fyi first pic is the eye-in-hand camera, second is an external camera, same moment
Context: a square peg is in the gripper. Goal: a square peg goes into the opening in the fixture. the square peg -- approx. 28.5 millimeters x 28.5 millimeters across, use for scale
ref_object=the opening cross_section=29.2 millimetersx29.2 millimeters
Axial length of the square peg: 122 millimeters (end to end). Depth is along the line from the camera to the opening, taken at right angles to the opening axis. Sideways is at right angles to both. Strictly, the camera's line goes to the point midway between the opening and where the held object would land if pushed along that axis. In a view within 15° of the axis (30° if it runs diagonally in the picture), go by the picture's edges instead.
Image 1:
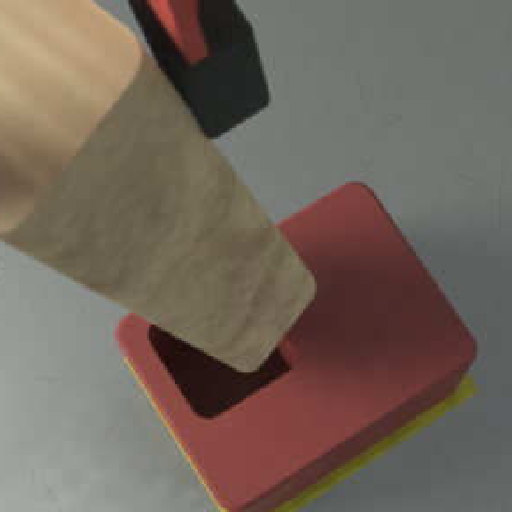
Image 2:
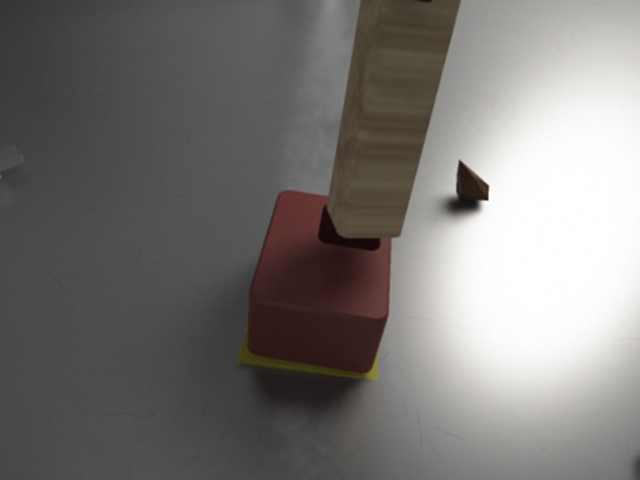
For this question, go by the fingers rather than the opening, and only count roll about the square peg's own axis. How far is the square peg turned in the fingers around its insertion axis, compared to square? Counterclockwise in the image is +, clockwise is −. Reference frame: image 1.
18.4°

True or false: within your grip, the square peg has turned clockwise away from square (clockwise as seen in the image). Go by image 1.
False

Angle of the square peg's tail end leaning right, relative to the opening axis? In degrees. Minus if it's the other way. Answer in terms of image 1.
-9.9

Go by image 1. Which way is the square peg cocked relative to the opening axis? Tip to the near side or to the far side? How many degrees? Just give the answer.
far side, 1.9°

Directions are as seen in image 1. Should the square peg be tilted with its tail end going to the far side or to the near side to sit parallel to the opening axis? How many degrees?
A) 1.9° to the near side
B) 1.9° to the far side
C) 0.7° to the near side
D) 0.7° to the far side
B

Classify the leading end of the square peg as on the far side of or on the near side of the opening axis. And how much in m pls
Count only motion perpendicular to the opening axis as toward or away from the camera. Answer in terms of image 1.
far side, 0.0064 m

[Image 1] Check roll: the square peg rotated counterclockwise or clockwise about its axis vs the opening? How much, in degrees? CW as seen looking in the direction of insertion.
counterclockwise, 18.4°

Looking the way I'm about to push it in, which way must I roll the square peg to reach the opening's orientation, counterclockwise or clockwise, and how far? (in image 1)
Clockwise, 18.4°.

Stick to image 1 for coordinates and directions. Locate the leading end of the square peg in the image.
(240, 296)

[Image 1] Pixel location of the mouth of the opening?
(221, 345)

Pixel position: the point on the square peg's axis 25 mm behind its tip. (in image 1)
(212, 271)

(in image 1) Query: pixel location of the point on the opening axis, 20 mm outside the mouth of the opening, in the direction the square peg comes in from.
(212, 324)

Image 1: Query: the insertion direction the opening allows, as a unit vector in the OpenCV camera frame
[-0.04, 0.18, 0.98]

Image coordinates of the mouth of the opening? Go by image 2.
(350, 226)

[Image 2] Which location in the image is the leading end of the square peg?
(362, 220)

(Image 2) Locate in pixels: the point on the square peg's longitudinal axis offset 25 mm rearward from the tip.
(373, 169)

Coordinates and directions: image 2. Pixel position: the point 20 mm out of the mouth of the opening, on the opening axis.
(357, 192)

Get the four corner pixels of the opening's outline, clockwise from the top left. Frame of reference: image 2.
(323, 202), (382, 212), (379, 252), (316, 241)

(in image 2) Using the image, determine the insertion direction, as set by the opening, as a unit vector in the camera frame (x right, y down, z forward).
[-0.11, 0.73, 0.67]

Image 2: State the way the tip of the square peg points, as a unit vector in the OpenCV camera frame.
[-0.14, 0.83, 0.53]

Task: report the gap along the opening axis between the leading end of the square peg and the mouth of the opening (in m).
0.0128 m

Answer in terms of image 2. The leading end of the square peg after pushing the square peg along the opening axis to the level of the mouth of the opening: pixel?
(358, 241)

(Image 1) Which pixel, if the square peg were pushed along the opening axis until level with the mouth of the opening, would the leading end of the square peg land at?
(245, 311)
